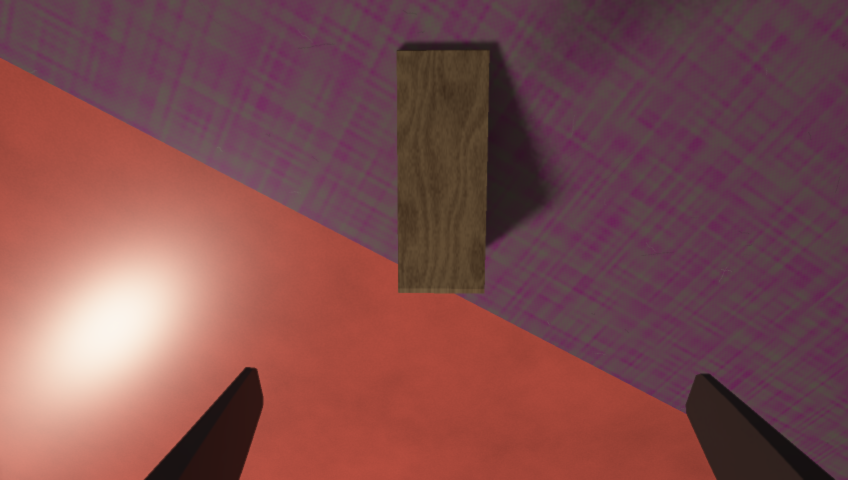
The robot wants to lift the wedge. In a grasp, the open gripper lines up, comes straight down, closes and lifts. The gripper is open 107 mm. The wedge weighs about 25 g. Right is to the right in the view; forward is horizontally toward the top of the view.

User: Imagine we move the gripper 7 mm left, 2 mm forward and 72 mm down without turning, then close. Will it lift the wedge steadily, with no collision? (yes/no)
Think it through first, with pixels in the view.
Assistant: Open fingertips: [303, 243] and [581, 246]
Their height above the table: 13 mm
Way in: clear.
The fingers overlap it by 16 mm from their tips.
Width at the pads: 31 mm
Once gripped, the pads press on it head-on.
Weight: about 25 g
Center of mass: [441, 198], 18 mm horizontally from the middle of where it's gripped
The pads can hold that.
Answer: yes
